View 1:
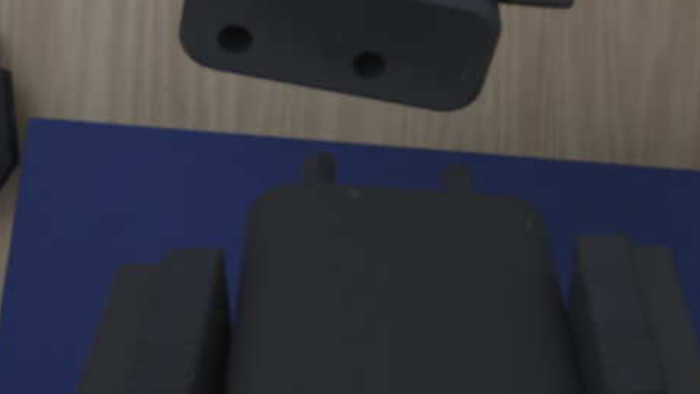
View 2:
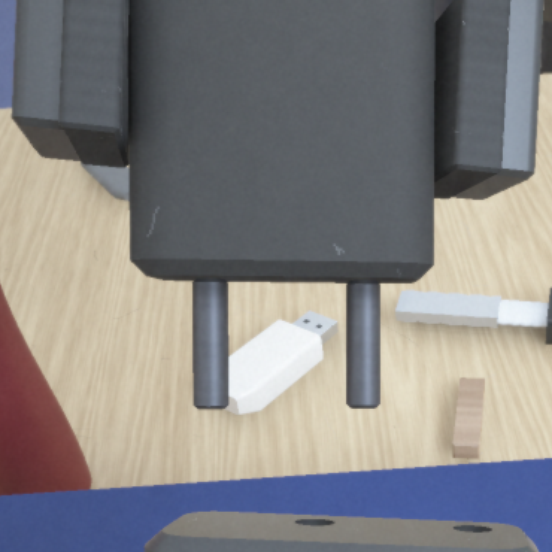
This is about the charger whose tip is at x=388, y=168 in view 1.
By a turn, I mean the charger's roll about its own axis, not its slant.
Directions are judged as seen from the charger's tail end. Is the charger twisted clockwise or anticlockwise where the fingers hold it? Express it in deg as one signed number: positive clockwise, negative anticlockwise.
+9

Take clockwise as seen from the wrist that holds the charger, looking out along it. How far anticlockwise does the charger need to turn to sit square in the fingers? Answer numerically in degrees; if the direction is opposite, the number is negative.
+9

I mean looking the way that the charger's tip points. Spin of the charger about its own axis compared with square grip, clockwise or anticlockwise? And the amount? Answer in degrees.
Clockwise, 9 degrees
